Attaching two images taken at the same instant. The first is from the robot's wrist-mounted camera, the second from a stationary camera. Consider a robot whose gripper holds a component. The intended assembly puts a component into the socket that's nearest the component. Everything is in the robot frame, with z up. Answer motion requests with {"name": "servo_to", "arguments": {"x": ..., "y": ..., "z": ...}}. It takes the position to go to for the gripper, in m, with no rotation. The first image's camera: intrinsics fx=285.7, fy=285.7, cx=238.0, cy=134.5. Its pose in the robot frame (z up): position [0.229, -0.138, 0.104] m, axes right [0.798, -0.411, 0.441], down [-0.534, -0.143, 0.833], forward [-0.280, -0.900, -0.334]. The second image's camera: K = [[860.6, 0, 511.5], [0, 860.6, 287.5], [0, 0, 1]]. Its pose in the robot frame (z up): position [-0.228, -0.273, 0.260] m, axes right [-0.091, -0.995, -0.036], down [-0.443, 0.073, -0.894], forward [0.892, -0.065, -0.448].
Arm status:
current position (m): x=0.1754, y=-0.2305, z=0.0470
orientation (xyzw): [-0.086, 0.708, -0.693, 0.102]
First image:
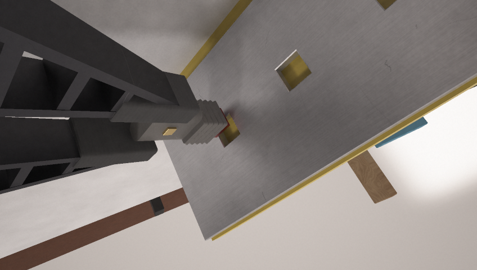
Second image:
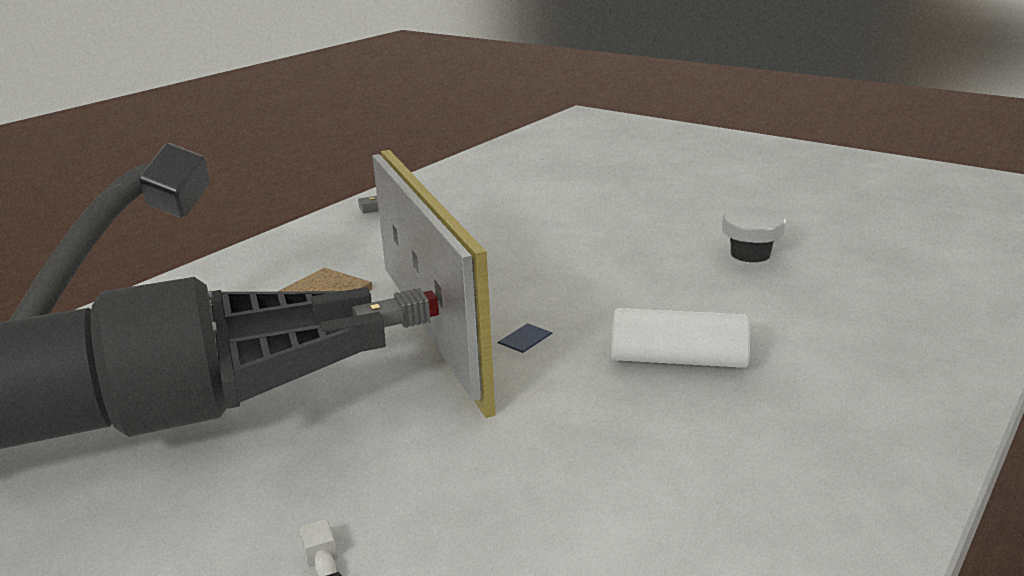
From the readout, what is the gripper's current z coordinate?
0.0470 m
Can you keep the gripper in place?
{"name": "servo_to", "arguments": {"x": 0.1754, "y": -0.2305, "z": 0.0470}}
